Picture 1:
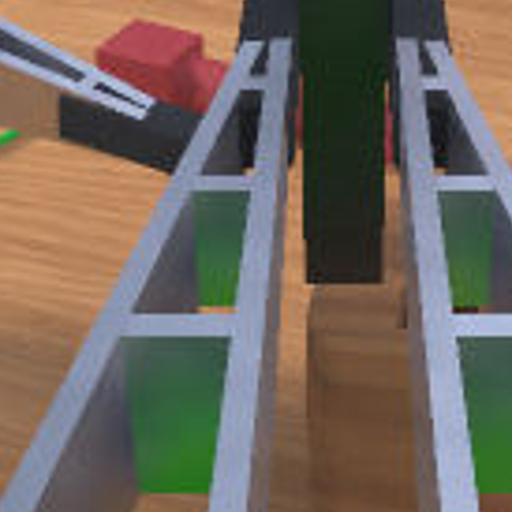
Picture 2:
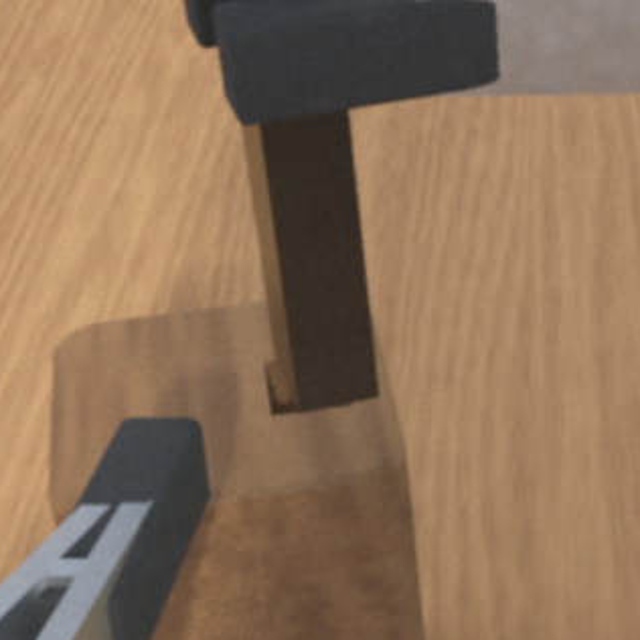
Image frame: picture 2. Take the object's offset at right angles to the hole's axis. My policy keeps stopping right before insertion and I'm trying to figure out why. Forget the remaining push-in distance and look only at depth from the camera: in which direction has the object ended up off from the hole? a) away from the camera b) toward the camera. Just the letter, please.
b

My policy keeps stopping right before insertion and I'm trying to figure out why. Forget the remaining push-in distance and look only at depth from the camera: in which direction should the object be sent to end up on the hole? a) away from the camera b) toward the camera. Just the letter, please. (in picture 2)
a

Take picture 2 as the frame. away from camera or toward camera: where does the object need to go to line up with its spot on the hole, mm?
away from camera, 14.9 mm

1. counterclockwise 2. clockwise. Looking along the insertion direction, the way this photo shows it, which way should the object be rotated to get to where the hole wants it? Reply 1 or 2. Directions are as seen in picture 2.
2

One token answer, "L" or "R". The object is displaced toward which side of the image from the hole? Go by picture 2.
R
